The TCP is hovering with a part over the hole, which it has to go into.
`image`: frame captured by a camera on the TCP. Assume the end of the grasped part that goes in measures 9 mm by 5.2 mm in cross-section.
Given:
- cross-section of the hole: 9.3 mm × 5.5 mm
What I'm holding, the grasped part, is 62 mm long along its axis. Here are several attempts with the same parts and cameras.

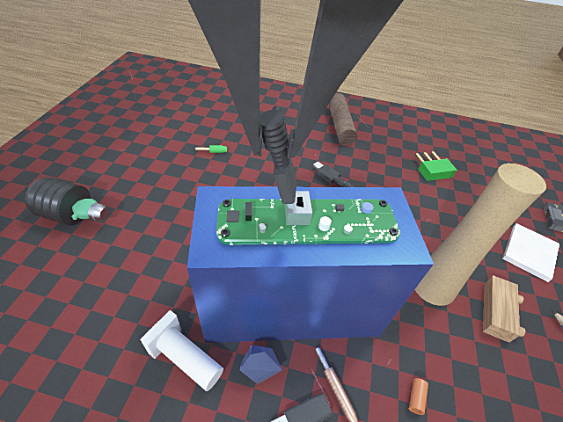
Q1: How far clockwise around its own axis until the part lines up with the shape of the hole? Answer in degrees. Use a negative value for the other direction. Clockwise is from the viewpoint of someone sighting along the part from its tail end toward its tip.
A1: -11
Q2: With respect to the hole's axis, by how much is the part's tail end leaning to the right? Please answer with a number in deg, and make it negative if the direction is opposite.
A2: -15
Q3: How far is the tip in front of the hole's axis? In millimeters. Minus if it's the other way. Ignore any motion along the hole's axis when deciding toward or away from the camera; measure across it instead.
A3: 5.0

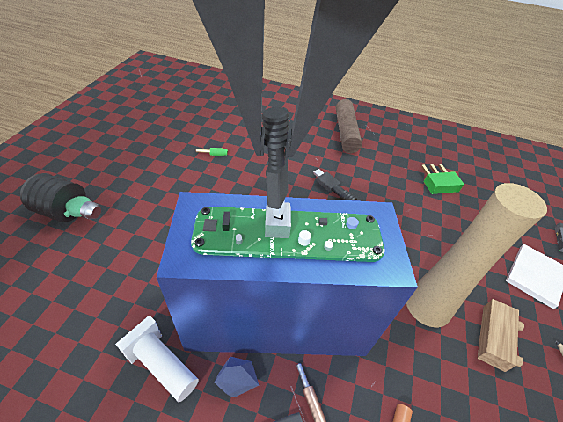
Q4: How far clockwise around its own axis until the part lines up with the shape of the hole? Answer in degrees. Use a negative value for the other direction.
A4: -17
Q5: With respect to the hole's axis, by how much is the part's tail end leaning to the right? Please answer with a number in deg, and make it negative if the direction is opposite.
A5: -6
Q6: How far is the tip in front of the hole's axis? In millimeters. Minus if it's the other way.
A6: 0.0

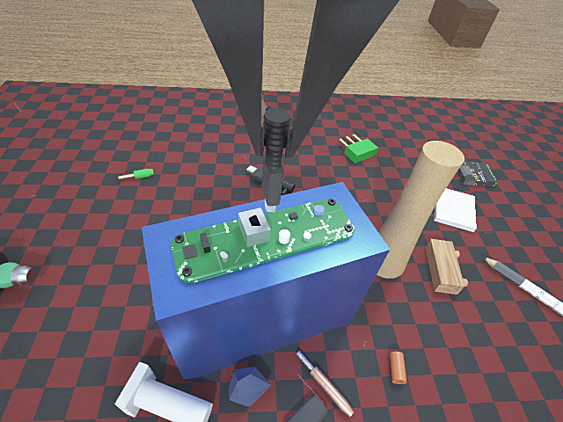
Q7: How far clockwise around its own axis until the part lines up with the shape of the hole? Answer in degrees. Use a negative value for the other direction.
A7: -8
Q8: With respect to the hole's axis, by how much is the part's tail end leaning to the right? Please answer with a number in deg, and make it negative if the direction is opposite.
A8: 0
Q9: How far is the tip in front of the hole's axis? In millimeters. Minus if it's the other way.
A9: -4.3

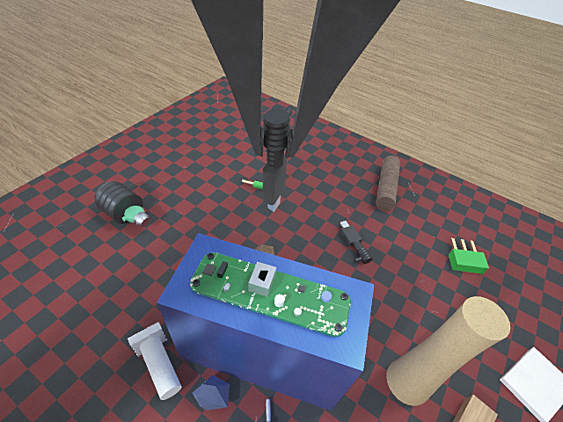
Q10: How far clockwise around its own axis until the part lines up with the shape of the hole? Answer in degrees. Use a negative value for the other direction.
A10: -7
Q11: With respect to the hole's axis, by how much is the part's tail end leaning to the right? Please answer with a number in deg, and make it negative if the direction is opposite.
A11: -2
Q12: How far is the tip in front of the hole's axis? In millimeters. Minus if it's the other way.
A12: -12.4
